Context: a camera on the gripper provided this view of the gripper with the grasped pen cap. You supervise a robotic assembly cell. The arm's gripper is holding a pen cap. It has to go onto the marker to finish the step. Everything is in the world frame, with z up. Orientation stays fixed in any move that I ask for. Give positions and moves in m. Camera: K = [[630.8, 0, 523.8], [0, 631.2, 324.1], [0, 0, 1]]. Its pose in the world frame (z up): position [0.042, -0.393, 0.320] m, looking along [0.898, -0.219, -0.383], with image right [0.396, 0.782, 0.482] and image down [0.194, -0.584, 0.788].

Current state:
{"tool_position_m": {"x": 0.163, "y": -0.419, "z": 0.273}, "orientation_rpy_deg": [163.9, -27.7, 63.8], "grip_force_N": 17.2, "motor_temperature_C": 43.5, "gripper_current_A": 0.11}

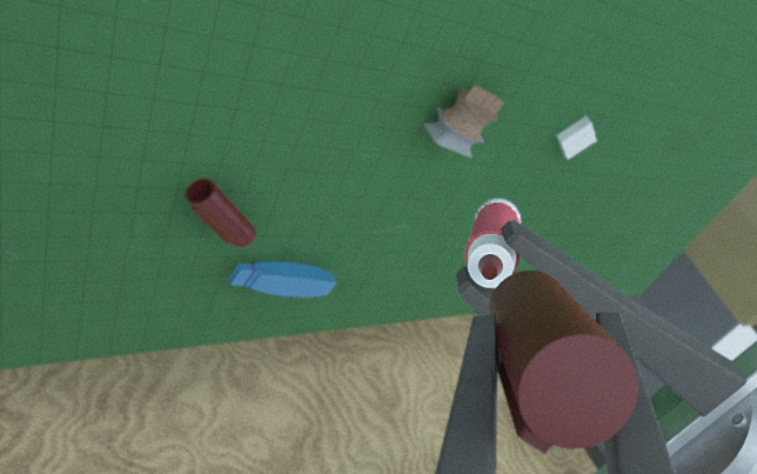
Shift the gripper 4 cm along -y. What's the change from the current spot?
{"x": 0.000, "y": -0.040, "z": 0.000}
